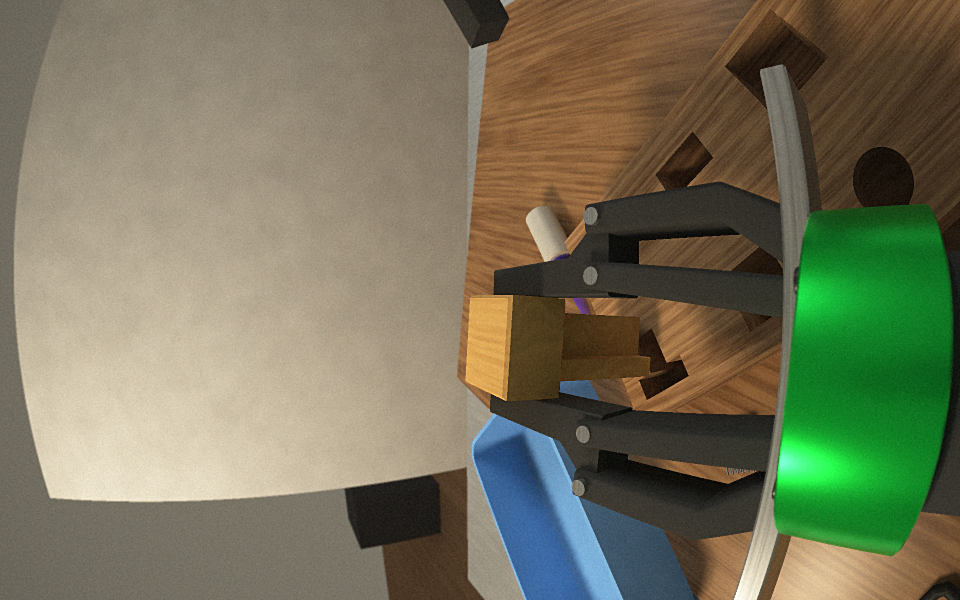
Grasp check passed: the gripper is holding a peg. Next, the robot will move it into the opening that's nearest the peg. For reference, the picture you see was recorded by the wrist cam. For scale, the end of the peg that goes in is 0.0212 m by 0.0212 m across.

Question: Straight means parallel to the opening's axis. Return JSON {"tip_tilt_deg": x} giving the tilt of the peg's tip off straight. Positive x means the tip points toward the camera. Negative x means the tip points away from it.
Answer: {"tip_tilt_deg": 3}
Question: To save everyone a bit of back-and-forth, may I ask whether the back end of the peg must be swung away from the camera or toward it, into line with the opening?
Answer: Toward
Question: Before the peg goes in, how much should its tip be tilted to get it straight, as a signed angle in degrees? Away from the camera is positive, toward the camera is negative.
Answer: +3°
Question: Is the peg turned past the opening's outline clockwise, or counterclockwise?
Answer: clockwise
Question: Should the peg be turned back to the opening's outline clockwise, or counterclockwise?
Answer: counterclockwise
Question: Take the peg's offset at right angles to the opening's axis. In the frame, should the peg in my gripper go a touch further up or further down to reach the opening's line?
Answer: down
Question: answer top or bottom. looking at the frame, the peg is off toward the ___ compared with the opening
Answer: top
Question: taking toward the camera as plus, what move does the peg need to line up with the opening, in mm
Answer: +7.5 mm
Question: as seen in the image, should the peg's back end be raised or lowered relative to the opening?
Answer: it should be lowered.
